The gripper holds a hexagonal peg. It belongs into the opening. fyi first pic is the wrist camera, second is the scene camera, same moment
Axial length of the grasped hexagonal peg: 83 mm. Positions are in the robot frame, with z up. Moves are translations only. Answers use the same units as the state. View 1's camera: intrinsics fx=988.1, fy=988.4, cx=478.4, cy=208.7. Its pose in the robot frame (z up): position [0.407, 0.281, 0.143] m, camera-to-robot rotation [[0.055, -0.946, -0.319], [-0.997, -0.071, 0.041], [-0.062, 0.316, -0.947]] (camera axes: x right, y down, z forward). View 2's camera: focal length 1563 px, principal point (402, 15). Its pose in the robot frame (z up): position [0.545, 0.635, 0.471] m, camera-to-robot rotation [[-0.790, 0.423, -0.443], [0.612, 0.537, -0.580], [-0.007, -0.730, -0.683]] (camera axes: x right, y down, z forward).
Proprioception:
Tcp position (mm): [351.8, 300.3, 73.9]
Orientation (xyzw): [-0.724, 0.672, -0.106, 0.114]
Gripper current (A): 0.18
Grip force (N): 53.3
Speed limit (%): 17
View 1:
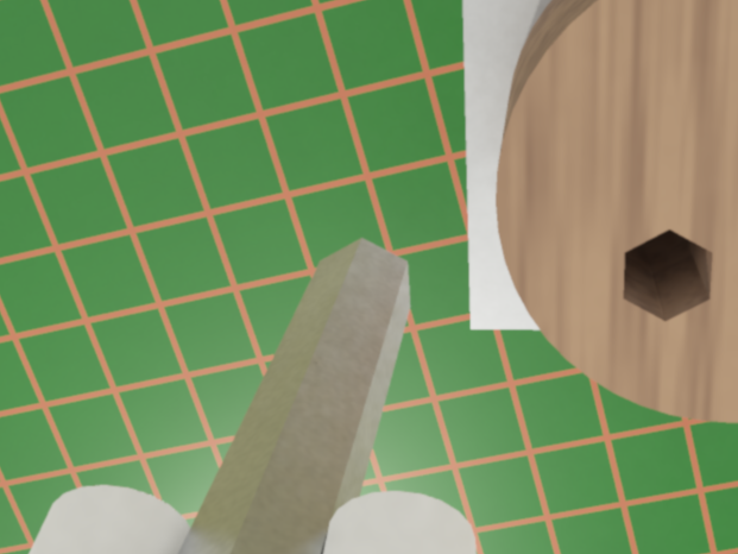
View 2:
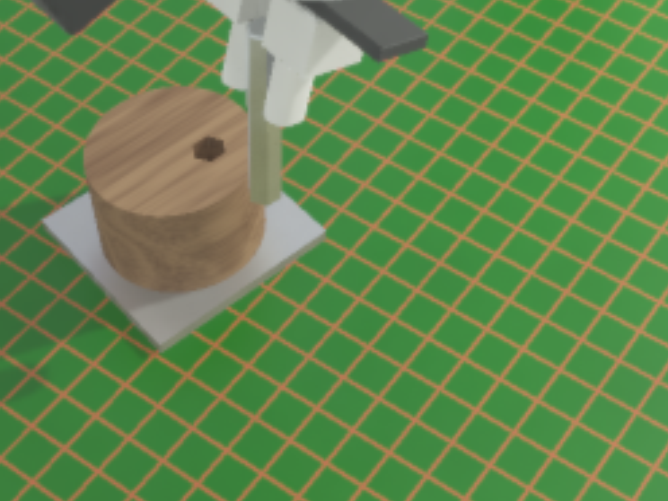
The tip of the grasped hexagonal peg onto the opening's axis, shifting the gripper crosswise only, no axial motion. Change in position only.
[-0.2, -41.0, 0.0]

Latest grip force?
53.3 N
